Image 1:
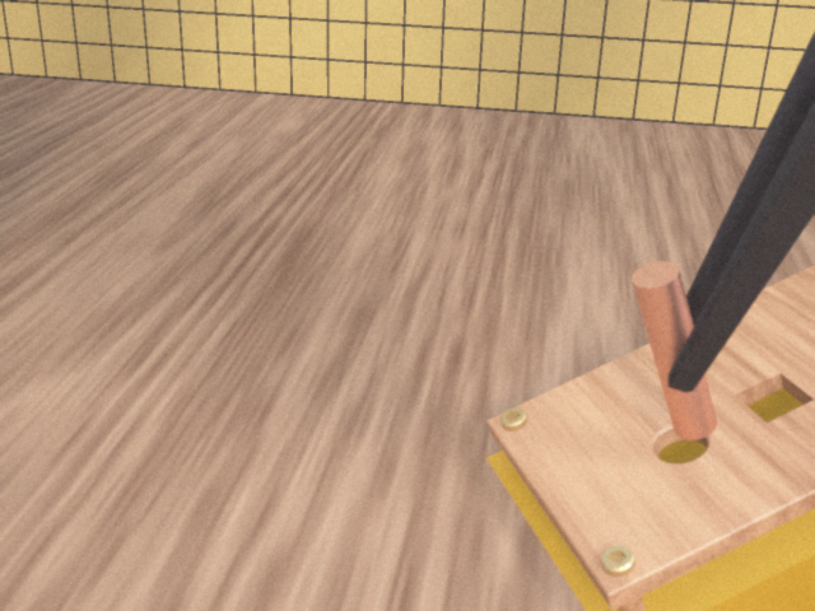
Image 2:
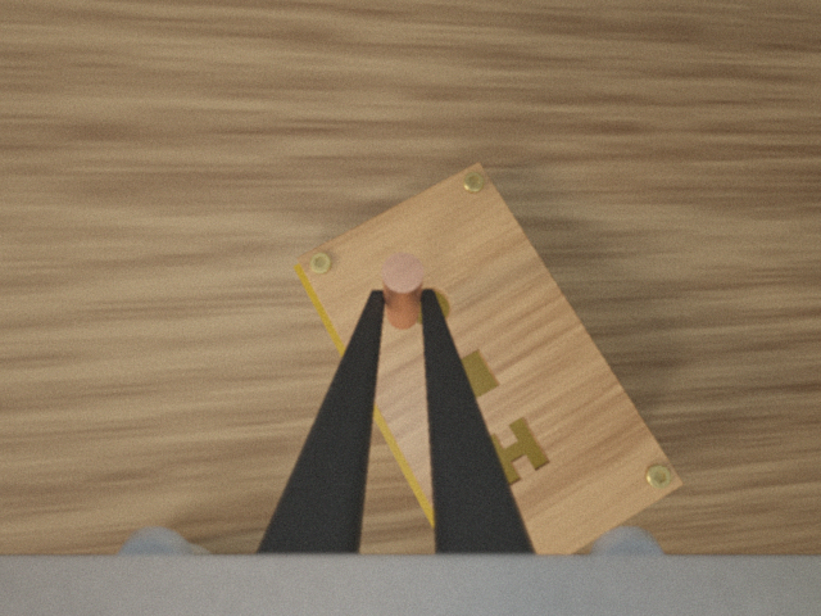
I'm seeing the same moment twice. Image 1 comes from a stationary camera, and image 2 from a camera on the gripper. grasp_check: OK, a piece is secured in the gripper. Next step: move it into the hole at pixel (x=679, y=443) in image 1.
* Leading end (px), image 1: [695, 425]
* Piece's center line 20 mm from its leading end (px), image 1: [674, 348]
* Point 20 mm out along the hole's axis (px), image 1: [663, 372]
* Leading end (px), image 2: [402, 314]
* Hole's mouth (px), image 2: [430, 306]
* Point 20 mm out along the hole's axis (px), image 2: [433, 289]
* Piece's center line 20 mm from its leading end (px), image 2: [402, 294]
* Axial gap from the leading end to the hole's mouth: 11.8 mm
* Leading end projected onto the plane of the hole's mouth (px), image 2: [403, 321]
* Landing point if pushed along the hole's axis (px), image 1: [704, 467]
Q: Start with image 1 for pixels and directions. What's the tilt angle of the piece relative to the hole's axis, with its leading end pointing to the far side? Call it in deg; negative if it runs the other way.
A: -1
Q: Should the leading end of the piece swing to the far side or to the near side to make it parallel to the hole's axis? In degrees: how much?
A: Far side, 1°
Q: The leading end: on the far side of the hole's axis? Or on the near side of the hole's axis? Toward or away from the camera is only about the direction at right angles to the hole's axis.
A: Near side
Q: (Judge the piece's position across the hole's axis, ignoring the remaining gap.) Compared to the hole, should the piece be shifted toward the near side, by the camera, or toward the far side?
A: Toward the far side, 8.4 mm.
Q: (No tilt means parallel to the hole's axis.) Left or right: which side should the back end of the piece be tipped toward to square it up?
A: Right
